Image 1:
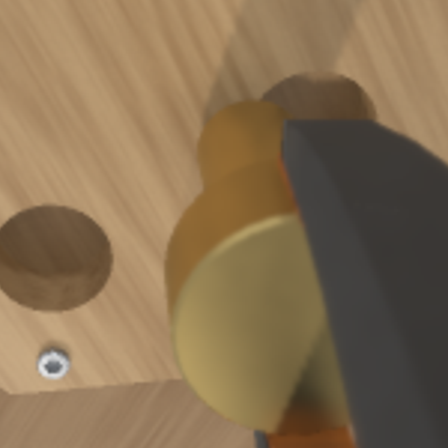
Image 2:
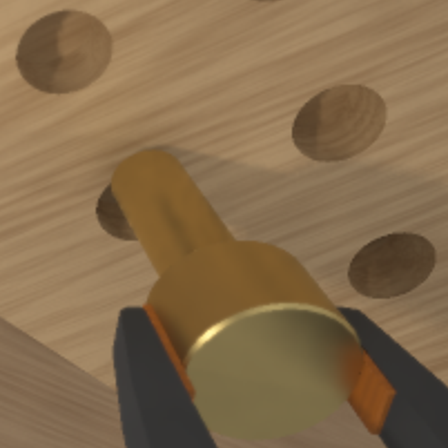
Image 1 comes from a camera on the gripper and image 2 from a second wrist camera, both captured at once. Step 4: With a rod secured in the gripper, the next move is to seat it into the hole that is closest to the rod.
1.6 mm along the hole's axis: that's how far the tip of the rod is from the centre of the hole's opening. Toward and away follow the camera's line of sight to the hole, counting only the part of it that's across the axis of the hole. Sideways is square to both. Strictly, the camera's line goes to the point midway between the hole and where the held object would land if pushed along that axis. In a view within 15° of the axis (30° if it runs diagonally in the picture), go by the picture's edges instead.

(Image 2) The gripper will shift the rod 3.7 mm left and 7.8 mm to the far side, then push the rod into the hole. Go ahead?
Yes. It's already straight, so go ahead.
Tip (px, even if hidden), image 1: [248, 146]
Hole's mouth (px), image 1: [311, 133]
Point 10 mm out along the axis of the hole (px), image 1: [326, 165]
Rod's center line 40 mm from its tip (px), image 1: [297, 308]
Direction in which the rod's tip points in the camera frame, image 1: [0.02, -0.49, 0.87]
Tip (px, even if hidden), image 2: [145, 176]
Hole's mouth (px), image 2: [140, 206]
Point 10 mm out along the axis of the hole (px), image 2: [161, 242]
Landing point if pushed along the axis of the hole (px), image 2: [141, 171]
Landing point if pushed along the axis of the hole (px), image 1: [247, 141]

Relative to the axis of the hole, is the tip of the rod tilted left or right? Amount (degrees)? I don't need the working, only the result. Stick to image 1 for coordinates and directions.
Right, 1.1°

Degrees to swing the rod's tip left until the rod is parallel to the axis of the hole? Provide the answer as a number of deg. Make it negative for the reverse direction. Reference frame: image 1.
1.1
